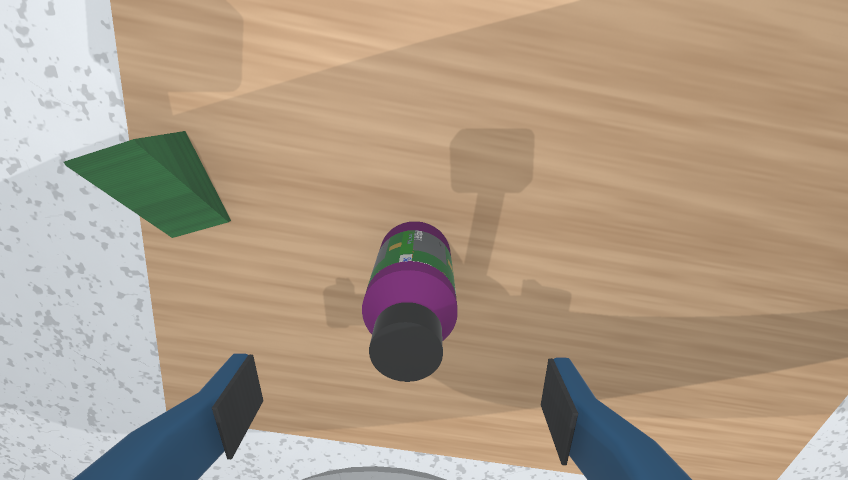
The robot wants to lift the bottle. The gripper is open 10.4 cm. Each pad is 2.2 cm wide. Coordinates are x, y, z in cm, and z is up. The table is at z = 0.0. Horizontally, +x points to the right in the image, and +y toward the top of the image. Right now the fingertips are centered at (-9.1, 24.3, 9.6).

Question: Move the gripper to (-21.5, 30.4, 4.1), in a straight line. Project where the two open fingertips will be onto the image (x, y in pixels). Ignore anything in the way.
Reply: (14, 179) and (244, 180)

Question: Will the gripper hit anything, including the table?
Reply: Yes.
